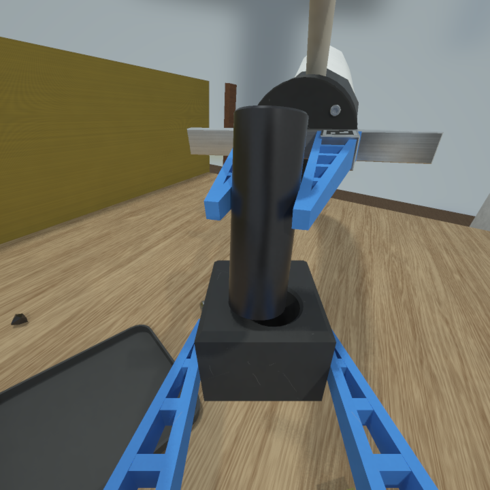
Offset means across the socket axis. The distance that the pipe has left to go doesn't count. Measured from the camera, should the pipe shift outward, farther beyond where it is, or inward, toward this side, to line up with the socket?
Outward
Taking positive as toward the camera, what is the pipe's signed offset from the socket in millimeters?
+2.8 mm
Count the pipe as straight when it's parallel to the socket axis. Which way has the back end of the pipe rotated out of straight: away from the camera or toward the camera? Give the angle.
Away from the camera, 9°
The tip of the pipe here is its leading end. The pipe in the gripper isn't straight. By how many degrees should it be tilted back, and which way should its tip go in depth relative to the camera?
9°, tip away from the camera
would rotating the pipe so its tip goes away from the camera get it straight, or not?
yes
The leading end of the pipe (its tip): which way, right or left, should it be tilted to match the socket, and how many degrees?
Right, 3°
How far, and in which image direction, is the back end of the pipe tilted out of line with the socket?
3° to the right
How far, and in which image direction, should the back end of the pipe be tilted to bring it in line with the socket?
3° to the left
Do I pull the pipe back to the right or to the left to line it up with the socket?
right
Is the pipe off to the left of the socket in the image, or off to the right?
It's off to the left.
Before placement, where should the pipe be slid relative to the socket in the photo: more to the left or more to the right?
It should be slid more to the right.
